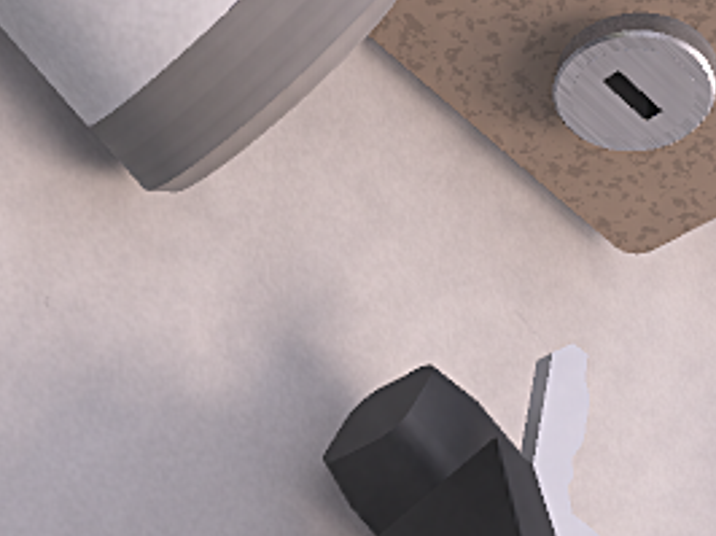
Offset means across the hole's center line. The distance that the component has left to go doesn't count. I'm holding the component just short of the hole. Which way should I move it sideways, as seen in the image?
Right.

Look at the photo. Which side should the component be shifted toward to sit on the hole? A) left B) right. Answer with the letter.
B

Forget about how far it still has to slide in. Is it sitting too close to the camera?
Yes

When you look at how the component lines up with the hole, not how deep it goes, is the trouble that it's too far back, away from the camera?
No

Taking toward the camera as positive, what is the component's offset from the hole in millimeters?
2.0 mm
